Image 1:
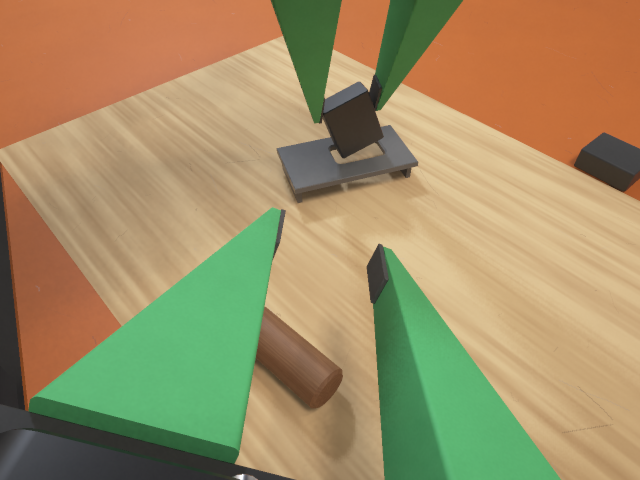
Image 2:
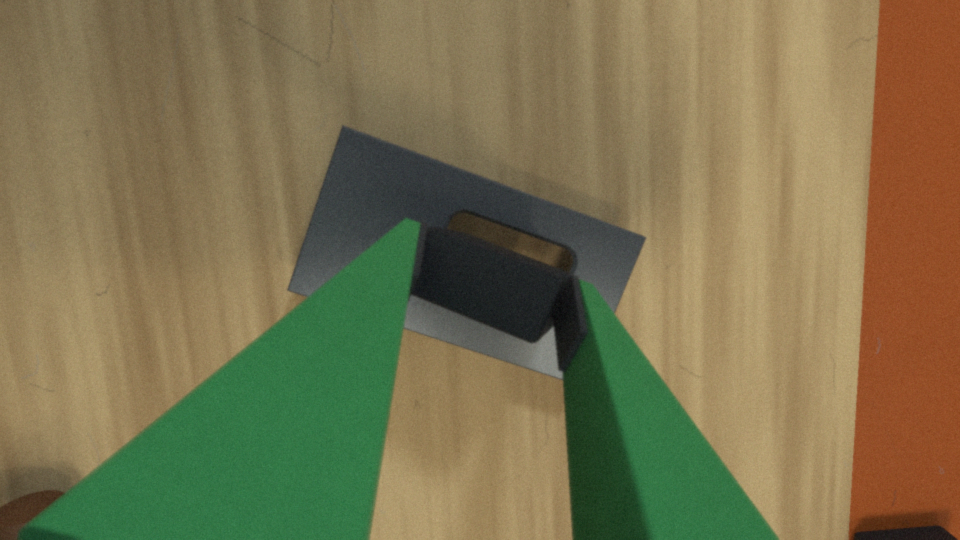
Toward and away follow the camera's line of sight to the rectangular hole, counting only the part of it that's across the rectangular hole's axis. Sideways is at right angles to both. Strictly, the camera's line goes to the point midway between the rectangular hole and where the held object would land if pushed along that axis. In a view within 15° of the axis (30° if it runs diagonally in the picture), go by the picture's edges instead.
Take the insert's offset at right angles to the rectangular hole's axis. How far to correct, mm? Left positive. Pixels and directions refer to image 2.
-1 mm
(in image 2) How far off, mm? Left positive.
1 mm
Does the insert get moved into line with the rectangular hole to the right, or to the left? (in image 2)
right
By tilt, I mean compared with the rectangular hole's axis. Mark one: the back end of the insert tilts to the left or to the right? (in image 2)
left
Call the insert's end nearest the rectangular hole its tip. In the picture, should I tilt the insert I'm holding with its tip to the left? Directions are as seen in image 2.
Yes
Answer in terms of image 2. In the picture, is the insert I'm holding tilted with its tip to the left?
No
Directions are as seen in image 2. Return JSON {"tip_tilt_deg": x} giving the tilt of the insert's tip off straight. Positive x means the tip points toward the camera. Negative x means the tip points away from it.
{"tip_tilt_deg": -19.0}
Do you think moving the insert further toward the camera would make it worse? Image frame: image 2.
No
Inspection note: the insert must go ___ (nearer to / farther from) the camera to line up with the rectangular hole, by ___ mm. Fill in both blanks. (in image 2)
Nearer to, 2 mm
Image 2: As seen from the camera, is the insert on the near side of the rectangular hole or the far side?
far
